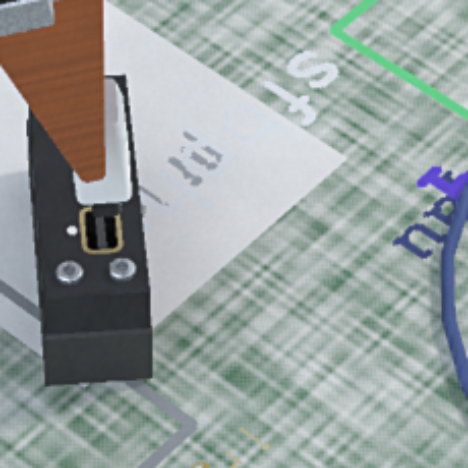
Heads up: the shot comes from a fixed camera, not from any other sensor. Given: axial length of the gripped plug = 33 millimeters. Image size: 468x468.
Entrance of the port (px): [101, 229]
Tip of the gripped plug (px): [105, 196]
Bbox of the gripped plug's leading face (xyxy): [90, 175, 121, 218]
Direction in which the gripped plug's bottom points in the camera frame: [0.00, 0.58, 0.82]
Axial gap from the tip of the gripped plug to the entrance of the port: 12.0 mm
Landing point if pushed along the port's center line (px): [106, 233]
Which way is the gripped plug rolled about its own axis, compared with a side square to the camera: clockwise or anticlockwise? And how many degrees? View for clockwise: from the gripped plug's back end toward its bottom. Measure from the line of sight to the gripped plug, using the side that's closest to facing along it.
Clockwise, 3°
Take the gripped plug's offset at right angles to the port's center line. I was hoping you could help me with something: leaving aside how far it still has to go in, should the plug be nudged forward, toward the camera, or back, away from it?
back
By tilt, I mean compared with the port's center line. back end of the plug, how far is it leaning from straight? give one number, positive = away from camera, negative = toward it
-6°
